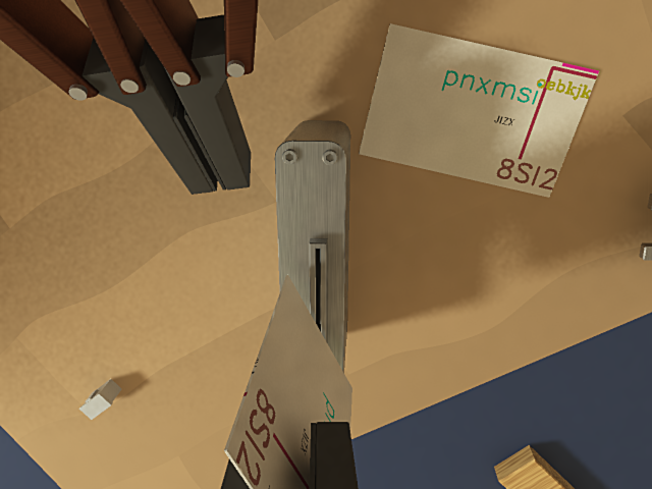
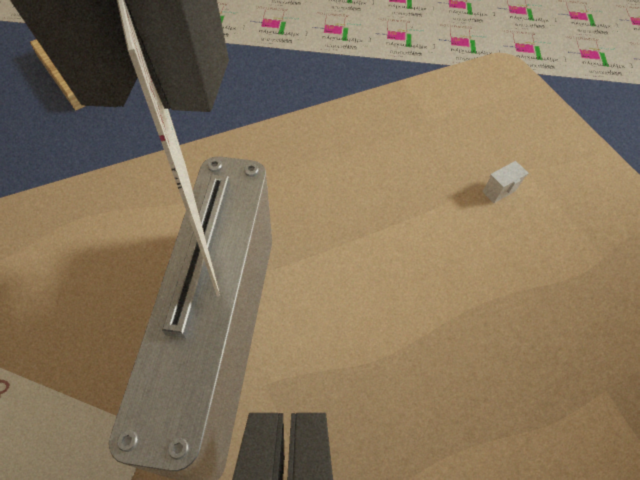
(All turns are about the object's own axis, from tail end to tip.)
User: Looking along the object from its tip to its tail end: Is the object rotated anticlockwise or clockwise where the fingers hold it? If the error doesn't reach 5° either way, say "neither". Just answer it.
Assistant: Clockwise

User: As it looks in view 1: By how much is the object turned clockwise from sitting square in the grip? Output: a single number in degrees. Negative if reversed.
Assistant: -27

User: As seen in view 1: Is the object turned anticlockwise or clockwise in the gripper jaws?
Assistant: Anticlockwise

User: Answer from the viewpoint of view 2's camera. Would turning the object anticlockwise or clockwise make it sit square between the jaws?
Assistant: Clockwise
